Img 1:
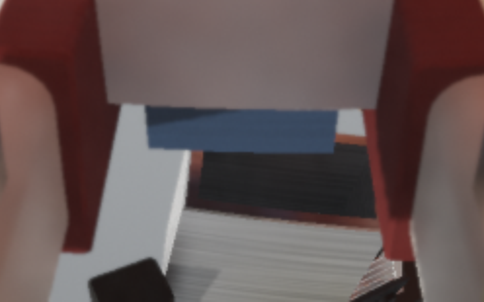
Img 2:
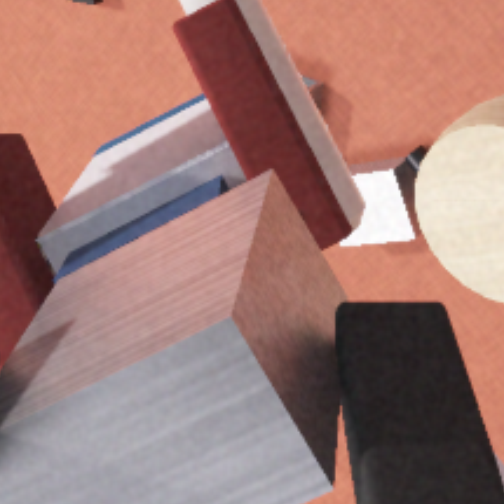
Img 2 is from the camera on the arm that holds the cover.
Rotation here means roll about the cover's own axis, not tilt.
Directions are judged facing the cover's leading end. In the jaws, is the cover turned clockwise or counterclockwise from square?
Clockwise

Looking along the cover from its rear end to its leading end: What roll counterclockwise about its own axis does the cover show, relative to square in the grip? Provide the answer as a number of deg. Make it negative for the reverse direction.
30

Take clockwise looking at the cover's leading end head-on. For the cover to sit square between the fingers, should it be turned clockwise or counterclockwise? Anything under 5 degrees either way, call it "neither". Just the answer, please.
Counterclockwise

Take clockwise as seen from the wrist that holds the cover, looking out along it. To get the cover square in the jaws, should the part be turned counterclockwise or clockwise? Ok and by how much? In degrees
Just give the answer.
Clockwise, 30 degrees
